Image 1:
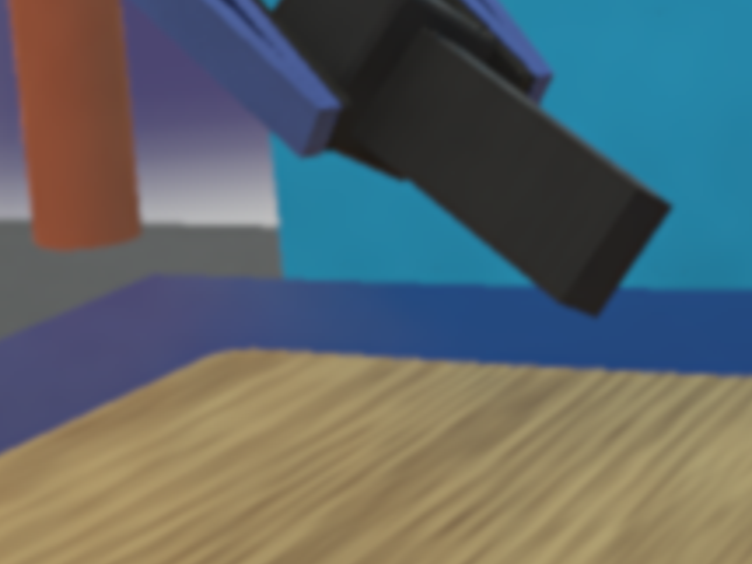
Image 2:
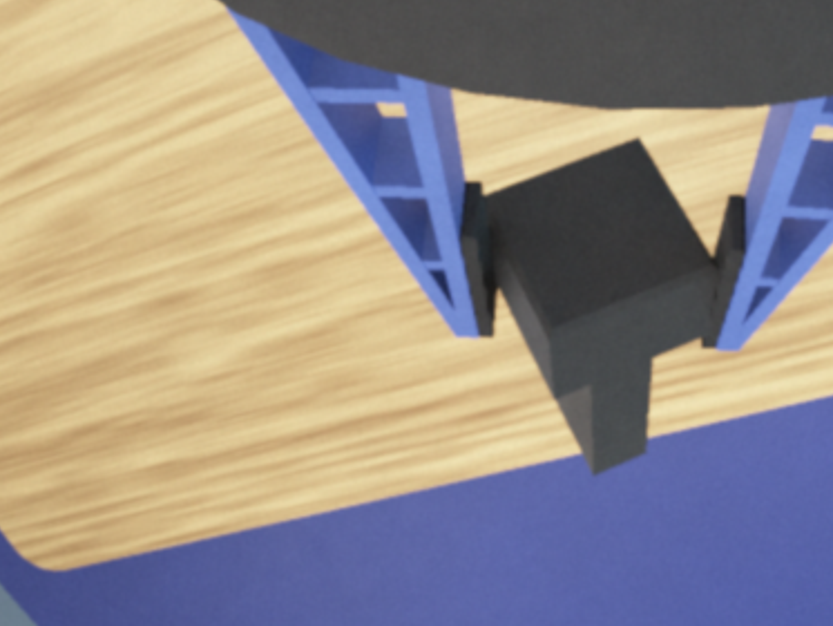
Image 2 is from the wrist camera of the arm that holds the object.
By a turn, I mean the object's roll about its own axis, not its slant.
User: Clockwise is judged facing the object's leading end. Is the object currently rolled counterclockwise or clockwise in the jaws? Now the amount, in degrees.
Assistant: Clockwise, 27 deg
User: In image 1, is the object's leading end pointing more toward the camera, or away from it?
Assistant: Toward
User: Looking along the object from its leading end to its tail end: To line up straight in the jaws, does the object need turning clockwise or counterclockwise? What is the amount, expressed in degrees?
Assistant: Counterclockwise, 27 deg
